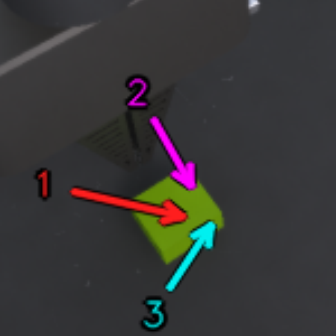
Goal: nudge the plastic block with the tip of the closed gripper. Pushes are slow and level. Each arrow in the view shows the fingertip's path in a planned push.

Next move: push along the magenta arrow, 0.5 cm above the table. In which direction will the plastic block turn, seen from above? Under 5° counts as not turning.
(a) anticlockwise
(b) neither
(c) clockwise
c
